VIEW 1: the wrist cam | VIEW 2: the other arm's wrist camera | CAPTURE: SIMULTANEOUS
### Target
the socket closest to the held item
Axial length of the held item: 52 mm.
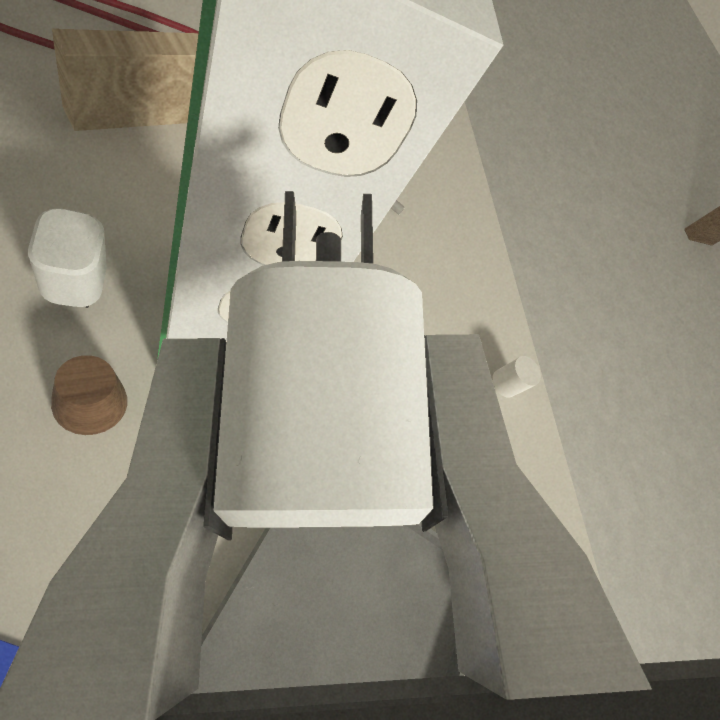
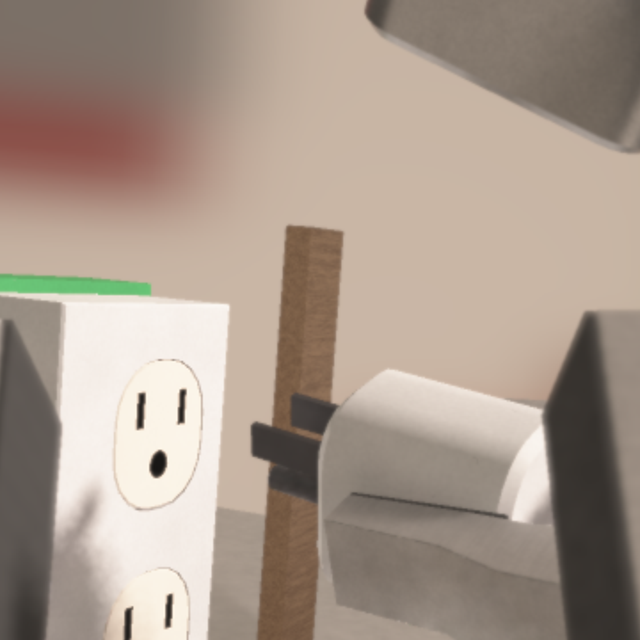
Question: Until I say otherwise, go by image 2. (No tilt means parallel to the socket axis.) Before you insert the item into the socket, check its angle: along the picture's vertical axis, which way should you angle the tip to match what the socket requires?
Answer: Down

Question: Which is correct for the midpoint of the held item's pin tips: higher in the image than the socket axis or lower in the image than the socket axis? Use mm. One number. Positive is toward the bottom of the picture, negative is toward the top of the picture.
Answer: -1

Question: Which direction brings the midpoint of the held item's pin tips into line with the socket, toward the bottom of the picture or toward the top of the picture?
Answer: Down

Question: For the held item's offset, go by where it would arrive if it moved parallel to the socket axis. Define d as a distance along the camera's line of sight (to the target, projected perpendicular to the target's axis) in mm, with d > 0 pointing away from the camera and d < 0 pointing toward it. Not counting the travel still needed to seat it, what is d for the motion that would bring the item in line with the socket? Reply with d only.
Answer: 6

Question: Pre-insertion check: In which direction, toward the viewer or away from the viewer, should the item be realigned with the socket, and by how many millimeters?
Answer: Away from the viewer, 6 mm

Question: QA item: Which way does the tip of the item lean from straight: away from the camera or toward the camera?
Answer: The tip leans 3° toward the camera.

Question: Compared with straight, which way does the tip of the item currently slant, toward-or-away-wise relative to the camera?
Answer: Toward the camera

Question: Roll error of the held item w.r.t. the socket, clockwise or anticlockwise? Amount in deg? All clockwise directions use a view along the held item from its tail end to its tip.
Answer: 20° anticlockwise

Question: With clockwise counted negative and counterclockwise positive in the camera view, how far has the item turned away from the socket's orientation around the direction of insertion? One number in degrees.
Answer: +20°

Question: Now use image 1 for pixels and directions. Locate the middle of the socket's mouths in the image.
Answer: (346, 122)

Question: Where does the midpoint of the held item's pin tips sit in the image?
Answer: (328, 219)

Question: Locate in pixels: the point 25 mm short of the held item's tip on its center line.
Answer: (327, 352)

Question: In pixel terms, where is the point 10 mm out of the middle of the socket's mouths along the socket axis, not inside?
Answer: (348, 156)

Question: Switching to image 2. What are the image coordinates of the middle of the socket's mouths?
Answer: (160, 434)

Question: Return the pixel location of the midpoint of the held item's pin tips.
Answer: (272, 447)

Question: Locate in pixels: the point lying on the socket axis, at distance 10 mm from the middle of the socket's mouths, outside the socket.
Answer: (201, 441)

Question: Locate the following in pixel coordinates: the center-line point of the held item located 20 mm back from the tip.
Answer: (369, 478)

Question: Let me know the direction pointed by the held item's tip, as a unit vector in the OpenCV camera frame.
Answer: [-0.88, -0.24, 0.42]

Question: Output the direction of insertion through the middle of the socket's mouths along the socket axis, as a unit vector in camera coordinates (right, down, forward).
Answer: [-0.89, -0.11, 0.45]

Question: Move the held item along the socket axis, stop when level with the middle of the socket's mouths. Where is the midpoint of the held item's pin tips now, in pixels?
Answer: (143, 426)

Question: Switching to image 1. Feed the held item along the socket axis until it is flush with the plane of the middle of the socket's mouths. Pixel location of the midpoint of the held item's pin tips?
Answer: (326, 105)
